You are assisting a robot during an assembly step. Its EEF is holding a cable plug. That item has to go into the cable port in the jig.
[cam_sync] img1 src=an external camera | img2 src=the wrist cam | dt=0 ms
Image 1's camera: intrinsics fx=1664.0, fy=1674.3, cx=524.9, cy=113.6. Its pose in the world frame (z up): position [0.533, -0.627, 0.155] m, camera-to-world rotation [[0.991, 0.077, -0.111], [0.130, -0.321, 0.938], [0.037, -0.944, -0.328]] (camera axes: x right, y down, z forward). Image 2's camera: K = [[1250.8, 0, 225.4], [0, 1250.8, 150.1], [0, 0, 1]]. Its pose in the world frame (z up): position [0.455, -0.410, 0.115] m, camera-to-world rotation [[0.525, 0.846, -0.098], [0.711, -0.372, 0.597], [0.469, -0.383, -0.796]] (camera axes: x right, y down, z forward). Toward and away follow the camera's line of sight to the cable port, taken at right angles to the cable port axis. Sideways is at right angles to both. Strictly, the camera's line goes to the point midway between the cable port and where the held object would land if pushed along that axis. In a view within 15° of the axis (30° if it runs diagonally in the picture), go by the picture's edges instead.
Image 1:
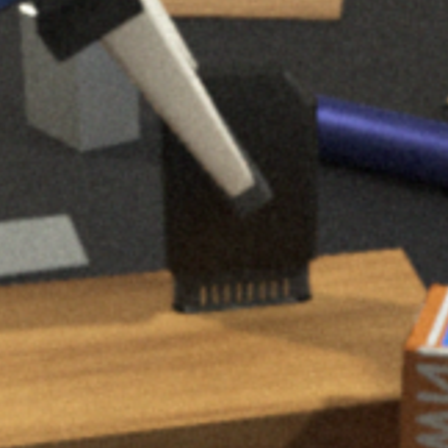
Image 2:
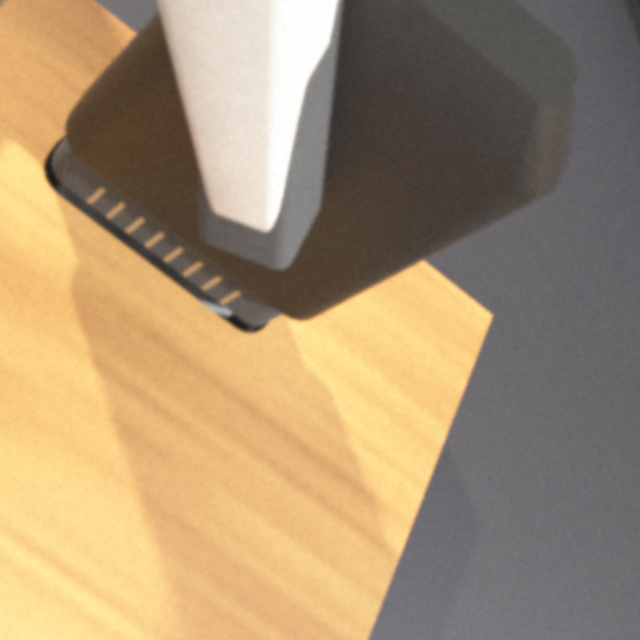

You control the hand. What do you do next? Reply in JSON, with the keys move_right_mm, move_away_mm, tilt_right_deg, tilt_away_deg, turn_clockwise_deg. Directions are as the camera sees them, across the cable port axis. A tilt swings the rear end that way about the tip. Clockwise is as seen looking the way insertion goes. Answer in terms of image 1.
{"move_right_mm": 0.0, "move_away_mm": -0.1, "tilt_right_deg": 0, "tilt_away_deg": 0, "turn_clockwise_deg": 0}

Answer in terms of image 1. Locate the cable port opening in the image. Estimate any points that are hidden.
(242, 300)

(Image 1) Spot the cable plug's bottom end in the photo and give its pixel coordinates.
(242, 295)

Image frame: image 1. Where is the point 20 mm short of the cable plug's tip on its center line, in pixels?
(240, 198)

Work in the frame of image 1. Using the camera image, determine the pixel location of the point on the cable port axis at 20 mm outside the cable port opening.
(240, 203)

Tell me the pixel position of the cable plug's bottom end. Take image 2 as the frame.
(169, 229)

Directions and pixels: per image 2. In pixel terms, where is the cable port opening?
(164, 233)

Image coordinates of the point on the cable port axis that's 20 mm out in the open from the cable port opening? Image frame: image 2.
(269, 153)

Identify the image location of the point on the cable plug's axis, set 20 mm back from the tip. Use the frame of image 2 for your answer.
(275, 147)

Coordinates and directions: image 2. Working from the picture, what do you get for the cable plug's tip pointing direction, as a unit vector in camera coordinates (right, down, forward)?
[-0.47, 0.38, 0.80]

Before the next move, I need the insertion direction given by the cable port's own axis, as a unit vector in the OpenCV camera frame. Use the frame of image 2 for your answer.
[-0.47, 0.38, 0.80]

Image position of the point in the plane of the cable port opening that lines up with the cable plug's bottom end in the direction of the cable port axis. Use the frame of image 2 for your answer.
(164, 232)

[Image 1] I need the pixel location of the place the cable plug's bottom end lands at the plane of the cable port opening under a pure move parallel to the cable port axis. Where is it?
(242, 300)
